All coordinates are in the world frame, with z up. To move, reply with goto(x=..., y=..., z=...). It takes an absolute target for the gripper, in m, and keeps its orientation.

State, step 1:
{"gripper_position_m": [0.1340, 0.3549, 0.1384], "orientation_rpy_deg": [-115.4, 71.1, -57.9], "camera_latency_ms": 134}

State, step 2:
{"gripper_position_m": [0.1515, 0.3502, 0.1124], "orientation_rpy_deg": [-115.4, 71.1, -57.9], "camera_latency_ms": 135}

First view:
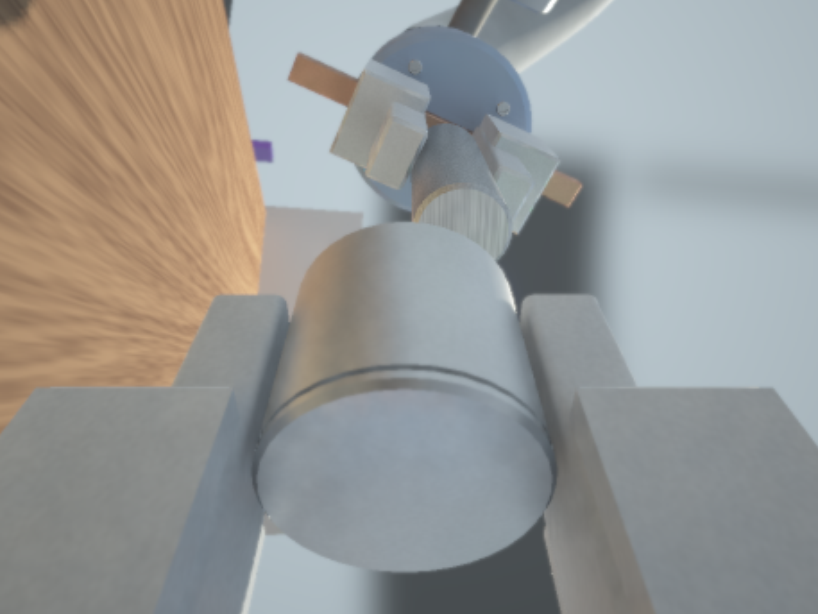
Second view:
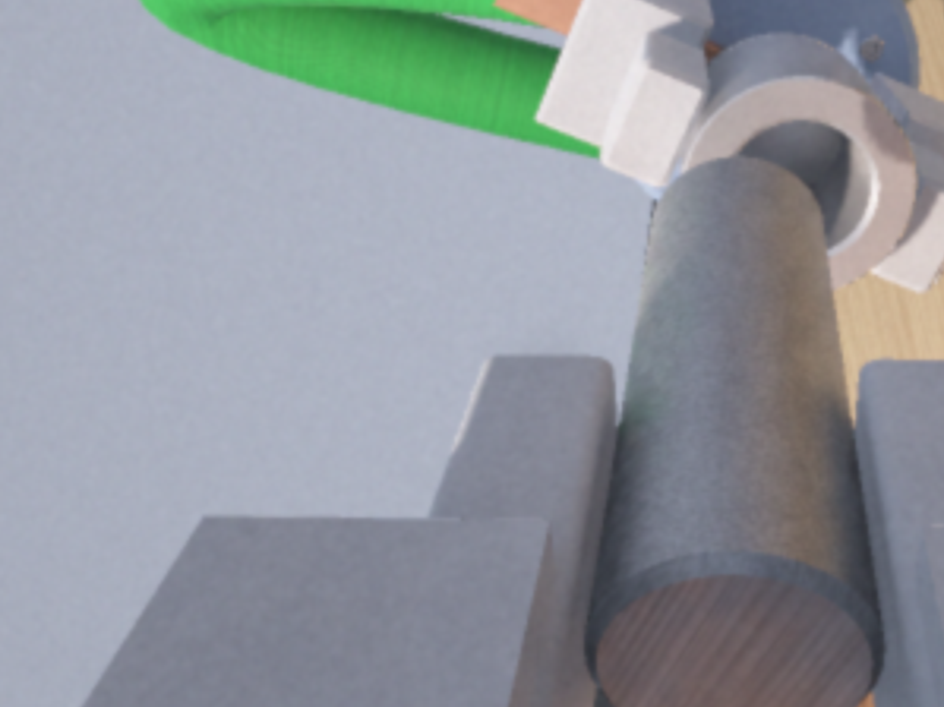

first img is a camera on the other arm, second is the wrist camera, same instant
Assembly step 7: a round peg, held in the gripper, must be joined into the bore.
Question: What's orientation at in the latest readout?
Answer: [-115.4, 71.1, -57.9]
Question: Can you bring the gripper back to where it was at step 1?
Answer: goto(x=0.1340, y=0.3549, z=0.1384)
